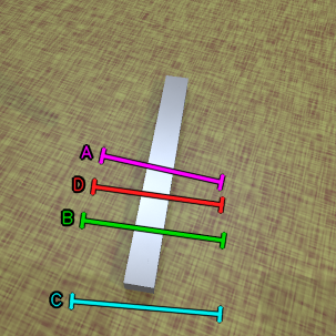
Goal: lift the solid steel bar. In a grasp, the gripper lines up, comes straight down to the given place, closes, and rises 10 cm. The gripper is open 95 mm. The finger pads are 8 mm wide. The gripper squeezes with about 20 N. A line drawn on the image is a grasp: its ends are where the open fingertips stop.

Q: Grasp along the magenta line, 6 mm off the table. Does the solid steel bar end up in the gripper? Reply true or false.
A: true
